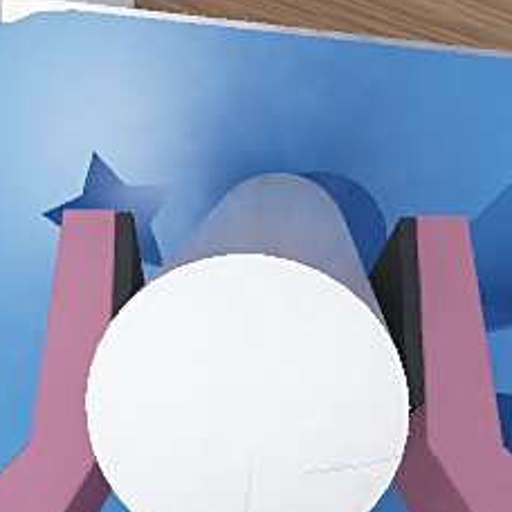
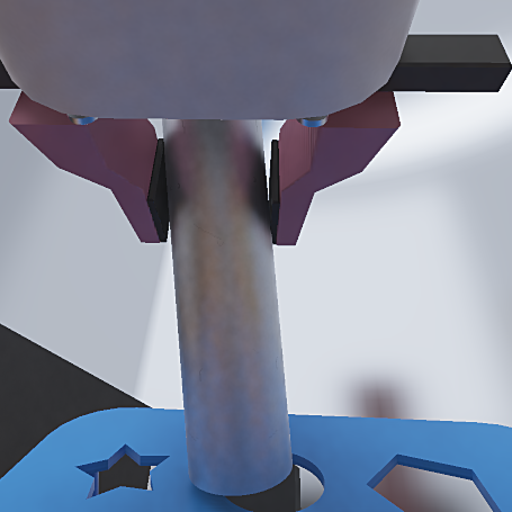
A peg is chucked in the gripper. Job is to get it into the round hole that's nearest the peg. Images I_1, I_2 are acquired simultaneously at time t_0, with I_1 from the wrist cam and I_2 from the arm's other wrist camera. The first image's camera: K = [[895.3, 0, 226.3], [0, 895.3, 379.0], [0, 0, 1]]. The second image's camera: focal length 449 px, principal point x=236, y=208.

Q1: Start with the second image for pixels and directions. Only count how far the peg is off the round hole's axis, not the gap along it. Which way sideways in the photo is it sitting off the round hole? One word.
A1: left
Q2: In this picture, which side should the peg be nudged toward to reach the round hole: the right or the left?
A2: It should be nudged toward the right.
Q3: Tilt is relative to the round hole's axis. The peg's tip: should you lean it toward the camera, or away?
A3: away
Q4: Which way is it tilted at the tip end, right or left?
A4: right
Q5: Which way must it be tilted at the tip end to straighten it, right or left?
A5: left
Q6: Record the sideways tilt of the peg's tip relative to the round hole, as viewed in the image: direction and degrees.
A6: Right, 4°
